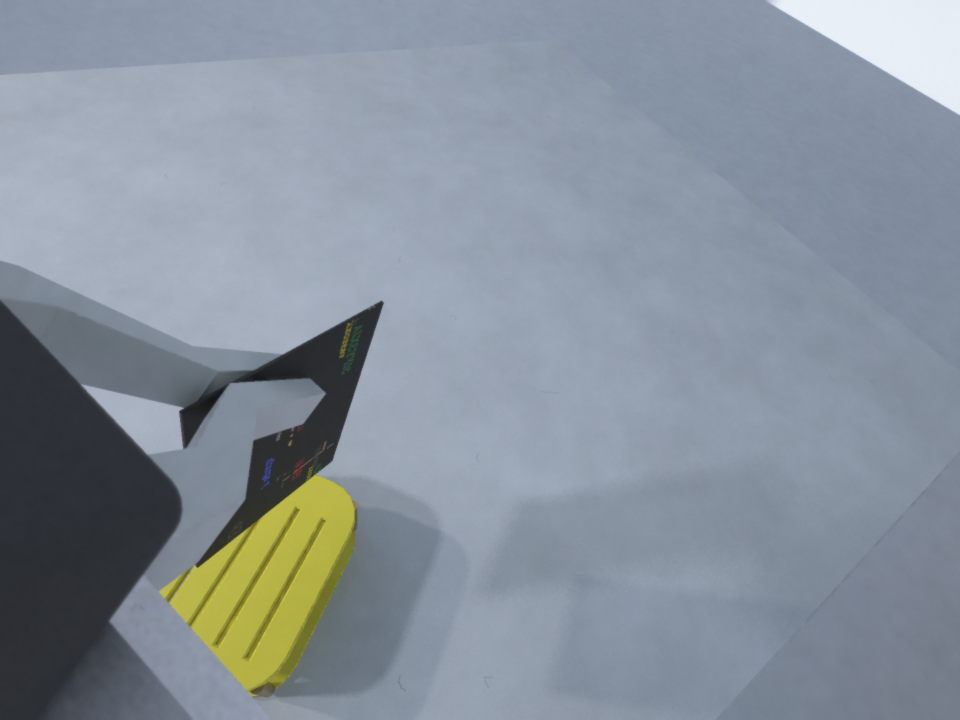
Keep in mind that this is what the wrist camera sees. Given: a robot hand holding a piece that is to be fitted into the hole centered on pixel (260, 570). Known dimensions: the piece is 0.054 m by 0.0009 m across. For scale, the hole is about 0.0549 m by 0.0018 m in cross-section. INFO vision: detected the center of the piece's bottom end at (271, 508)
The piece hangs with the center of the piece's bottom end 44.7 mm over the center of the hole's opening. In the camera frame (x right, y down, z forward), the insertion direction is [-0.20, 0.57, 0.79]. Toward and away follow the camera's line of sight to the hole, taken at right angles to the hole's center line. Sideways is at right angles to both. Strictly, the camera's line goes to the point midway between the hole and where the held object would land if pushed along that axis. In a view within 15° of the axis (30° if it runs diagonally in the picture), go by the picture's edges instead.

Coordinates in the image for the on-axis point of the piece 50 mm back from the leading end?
(284, 431)
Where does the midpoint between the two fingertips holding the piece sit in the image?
(292, 388)
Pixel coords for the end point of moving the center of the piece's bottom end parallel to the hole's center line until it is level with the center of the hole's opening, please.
(286, 544)
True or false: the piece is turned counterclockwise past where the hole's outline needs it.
False
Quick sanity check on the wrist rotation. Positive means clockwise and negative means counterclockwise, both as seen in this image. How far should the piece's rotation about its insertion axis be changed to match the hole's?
-19°
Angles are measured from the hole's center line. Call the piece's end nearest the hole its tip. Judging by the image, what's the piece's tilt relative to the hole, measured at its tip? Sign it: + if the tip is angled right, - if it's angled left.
-11°
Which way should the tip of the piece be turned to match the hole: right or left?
Right
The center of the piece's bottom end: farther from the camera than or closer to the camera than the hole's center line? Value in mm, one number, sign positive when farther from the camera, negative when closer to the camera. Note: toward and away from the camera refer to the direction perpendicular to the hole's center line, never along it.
4.0
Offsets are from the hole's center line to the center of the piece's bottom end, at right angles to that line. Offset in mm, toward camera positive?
-4.0 mm
